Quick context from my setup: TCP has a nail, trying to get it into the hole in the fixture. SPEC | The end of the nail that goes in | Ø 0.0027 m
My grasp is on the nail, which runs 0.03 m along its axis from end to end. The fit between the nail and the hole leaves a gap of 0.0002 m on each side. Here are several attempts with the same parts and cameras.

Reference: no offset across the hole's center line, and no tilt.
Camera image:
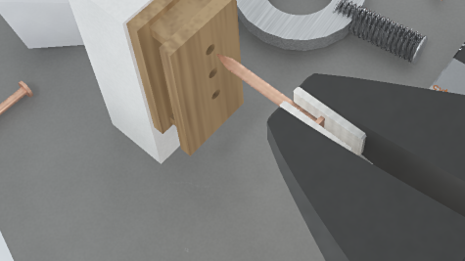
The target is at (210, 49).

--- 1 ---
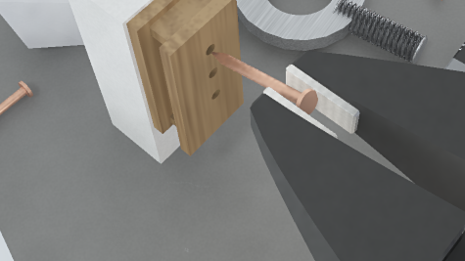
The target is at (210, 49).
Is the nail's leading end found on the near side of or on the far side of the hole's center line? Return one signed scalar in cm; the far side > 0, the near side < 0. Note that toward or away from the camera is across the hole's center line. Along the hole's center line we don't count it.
0.12
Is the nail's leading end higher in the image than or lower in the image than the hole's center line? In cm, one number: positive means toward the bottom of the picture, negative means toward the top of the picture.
0.03

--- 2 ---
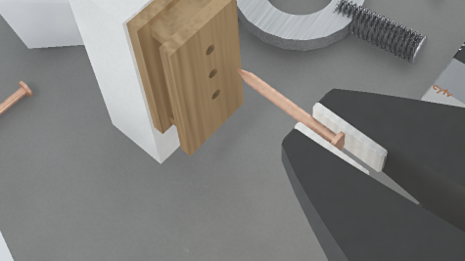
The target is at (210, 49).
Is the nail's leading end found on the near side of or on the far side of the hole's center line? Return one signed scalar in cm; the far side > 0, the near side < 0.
0.14
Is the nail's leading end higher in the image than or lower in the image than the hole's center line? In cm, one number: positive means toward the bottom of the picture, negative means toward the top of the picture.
0.01

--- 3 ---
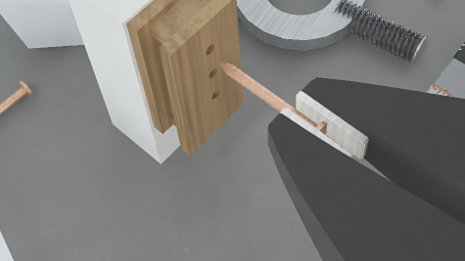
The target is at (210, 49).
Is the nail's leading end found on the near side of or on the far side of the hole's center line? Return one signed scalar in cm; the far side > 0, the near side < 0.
0.06
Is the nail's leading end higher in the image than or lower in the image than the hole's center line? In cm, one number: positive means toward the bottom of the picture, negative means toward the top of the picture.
0.11

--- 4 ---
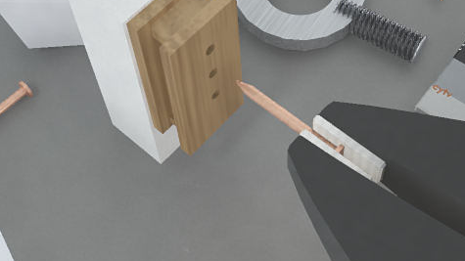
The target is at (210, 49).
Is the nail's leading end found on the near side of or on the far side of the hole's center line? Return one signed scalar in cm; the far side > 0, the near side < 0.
0.50
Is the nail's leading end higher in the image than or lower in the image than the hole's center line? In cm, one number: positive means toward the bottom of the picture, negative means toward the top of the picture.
0.24

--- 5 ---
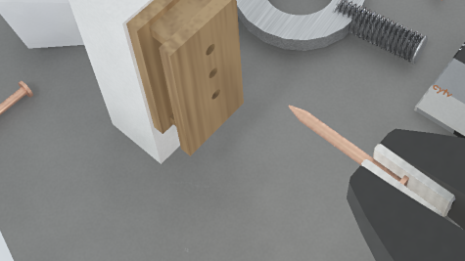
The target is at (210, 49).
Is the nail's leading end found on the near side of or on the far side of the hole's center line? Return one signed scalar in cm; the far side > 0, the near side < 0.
0.00
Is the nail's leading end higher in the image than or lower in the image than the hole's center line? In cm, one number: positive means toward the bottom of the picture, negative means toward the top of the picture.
0.00

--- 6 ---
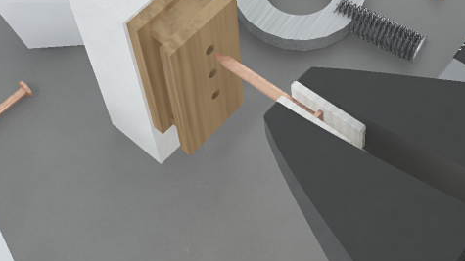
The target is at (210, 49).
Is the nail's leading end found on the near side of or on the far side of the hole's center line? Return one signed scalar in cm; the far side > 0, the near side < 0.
-0.31

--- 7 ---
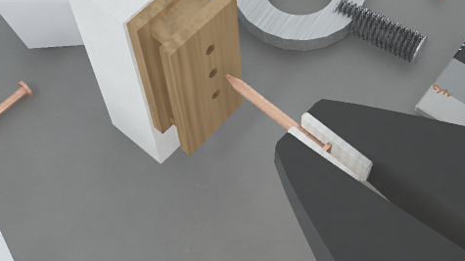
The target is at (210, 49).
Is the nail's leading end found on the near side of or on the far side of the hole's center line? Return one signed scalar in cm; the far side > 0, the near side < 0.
0.33
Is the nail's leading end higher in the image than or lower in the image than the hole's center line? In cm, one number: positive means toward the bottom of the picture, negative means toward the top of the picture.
0.27
